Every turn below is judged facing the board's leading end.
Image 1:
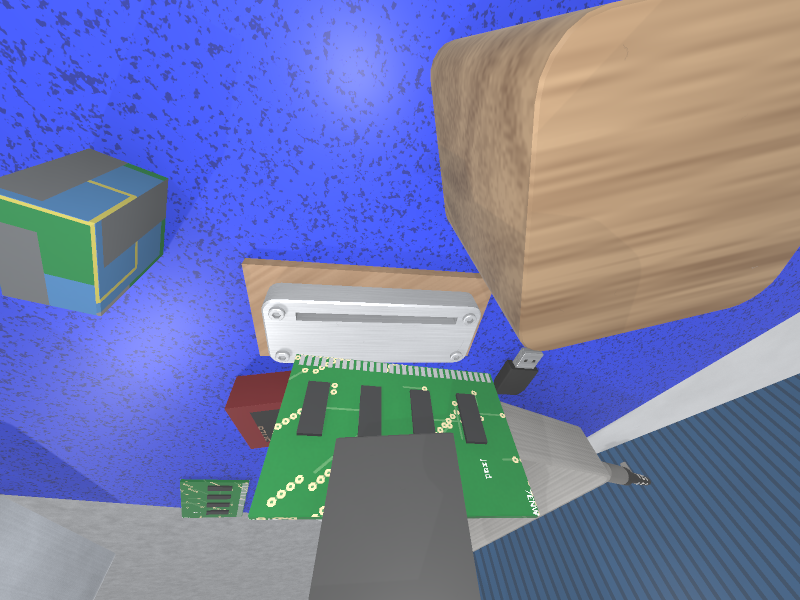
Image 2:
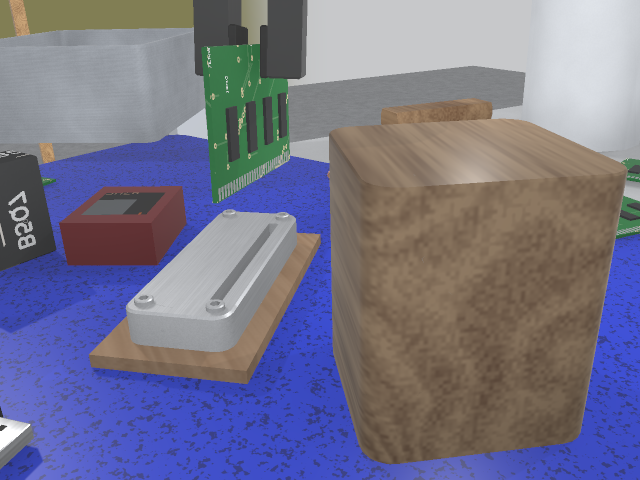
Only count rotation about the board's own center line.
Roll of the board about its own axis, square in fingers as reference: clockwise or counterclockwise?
Counterclockwise

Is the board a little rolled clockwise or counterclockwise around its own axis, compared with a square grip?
Counterclockwise
